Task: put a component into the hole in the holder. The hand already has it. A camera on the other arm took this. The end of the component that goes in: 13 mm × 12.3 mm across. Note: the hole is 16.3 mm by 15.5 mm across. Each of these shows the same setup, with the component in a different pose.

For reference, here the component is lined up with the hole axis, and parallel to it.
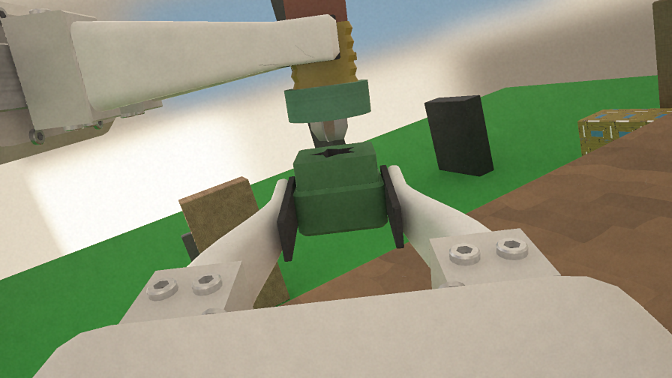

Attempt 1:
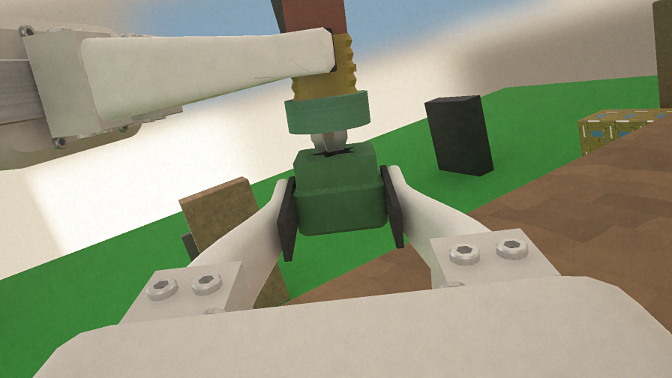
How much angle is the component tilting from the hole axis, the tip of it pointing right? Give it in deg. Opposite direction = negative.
0

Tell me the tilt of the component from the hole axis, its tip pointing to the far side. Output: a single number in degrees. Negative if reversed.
0

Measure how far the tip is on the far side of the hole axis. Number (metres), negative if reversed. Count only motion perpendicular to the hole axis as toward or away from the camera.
0.0001

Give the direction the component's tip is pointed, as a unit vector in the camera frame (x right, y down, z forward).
[0.13, 0.96, 0.27]

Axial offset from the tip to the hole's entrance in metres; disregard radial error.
0.0009 m

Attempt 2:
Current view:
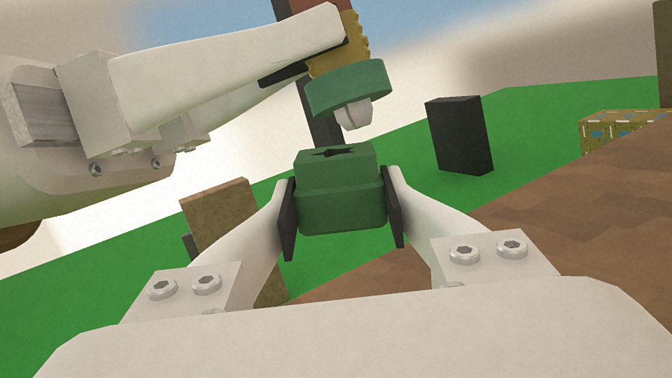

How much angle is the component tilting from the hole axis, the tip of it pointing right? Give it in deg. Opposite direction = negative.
11

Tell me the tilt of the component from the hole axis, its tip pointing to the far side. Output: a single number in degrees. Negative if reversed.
-12

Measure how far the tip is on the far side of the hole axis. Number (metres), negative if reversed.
-0.0008

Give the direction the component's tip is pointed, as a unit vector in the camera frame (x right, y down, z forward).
[0.32, 0.95, 0.05]

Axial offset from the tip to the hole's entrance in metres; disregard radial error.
0.0073 m
